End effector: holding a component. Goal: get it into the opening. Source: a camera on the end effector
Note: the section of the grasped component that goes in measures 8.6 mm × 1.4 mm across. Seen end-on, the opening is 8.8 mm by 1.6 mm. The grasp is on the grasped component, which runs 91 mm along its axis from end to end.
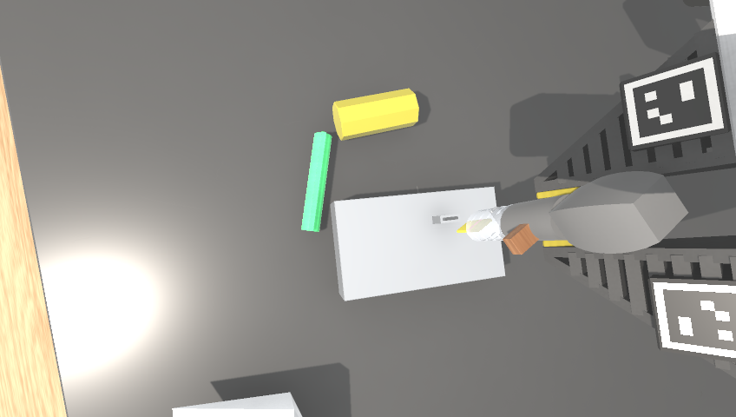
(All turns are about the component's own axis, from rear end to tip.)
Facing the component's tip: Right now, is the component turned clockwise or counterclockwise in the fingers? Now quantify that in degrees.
Clockwise, 30°
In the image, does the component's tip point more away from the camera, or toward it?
Away
